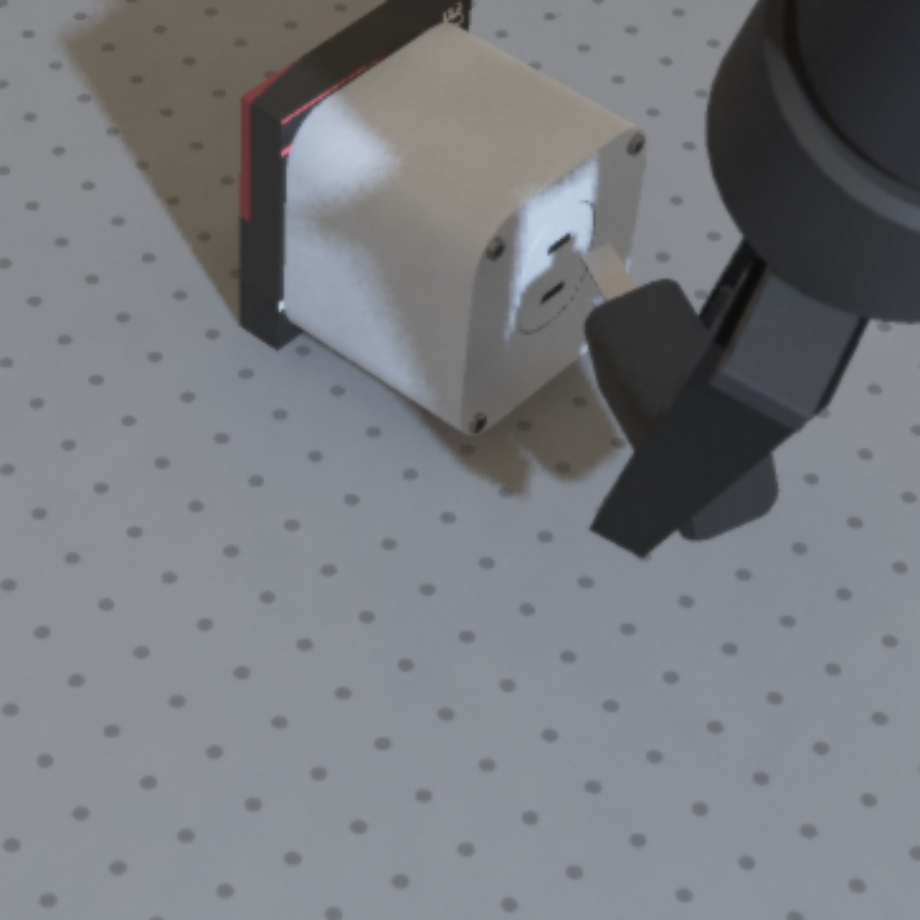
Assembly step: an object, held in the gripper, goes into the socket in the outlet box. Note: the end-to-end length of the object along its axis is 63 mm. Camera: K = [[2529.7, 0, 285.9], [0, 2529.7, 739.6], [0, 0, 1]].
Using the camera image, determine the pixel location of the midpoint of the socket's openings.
(555, 268)

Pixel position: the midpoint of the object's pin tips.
(600, 272)

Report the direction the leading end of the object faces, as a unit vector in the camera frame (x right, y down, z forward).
[-0.30, -0.75, 0.60]

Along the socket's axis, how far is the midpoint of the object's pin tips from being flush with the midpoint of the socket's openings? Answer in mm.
11.0 mm

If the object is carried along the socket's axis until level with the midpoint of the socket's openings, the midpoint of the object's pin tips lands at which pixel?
(557, 246)

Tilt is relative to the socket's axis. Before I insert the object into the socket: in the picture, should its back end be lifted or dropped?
Lifted

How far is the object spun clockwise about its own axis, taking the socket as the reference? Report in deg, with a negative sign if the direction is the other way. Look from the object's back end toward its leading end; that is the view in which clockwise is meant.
-16.7

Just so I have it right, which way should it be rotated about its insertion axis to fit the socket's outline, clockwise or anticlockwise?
Clockwise

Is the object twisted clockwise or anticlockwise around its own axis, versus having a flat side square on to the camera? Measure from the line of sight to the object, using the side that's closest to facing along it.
Clockwise

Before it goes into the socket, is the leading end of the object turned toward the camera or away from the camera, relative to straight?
away

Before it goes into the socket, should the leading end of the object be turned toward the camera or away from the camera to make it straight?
toward

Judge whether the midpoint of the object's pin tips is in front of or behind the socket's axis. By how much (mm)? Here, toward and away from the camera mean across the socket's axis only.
In front, 4.6 mm

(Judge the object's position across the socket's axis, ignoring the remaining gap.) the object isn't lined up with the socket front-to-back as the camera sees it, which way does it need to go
back, away from the camera
